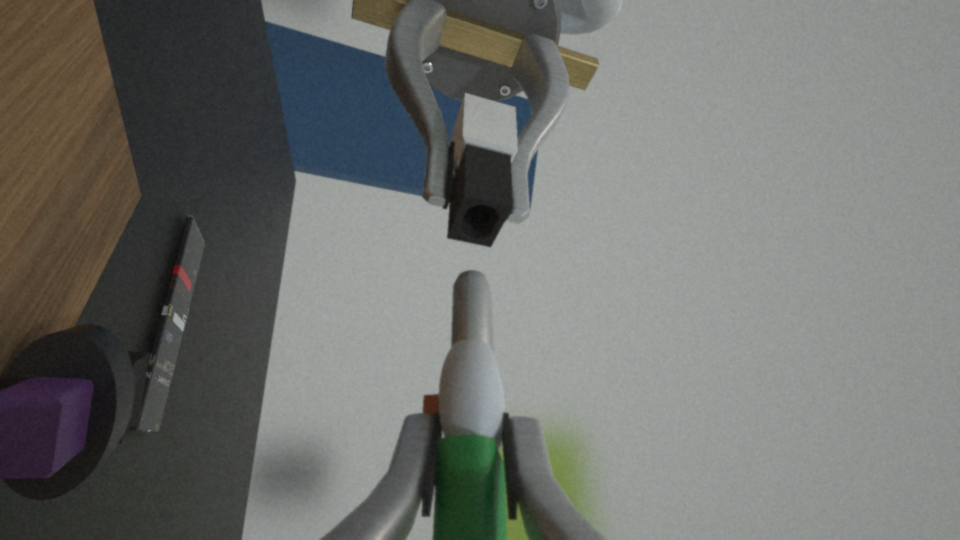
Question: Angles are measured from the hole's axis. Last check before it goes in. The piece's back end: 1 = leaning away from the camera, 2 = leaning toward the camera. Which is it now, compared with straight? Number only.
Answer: 2
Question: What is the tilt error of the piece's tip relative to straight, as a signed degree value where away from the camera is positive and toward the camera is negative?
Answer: +2°
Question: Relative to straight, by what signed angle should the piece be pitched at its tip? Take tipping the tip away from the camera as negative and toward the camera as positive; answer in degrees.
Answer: +2°
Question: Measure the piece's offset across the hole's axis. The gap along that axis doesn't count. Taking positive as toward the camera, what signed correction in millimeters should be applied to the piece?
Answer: -1.1 mm
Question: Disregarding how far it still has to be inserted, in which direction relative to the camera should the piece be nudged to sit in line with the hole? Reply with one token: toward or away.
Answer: away
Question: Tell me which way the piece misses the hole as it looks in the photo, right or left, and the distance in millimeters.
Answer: Left, 1.1 millimeters
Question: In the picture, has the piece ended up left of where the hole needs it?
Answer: Yes
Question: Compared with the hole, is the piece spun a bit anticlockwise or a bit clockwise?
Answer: anticlockwise
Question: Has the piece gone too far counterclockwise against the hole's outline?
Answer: Yes
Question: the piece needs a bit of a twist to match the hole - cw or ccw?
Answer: cw
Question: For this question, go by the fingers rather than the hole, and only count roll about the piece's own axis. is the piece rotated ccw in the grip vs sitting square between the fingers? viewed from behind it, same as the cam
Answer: yes
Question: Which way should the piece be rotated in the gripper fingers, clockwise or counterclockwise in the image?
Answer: Clockwise
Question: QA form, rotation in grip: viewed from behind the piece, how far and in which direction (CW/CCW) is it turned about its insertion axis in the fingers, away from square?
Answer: 10° CCW
